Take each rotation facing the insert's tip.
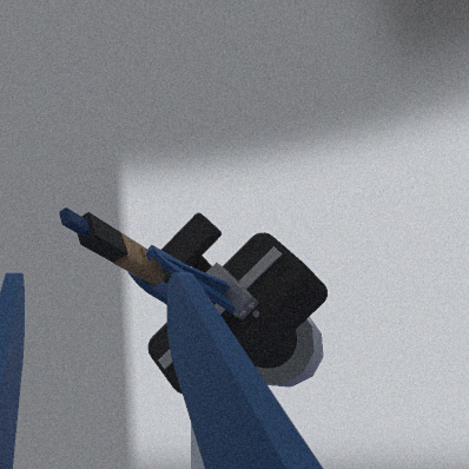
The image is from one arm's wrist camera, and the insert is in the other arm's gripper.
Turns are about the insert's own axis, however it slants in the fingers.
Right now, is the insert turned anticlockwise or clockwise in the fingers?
Clockwise
